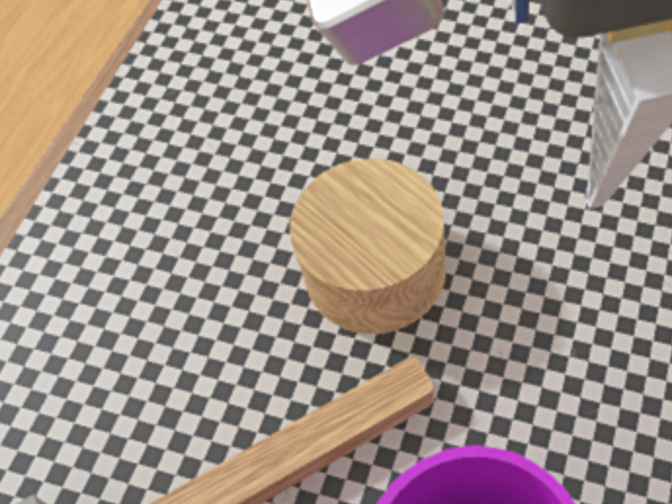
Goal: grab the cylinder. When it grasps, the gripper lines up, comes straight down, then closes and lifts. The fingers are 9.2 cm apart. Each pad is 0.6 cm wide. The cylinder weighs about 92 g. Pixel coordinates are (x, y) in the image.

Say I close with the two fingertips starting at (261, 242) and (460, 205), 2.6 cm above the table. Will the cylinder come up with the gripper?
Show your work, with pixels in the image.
Way in: clear.
The fingers overlap it by 1.8 cm from their tips.
Width at the pads: 6.4 cm
Once gripped, the pads press on it about 10° from head-on.
Weight: about 92 g
Center of mass: (371, 246), 1.0 cm horizontally from the middle of where it's gripped
The pads can hold that.
Answer: Yes
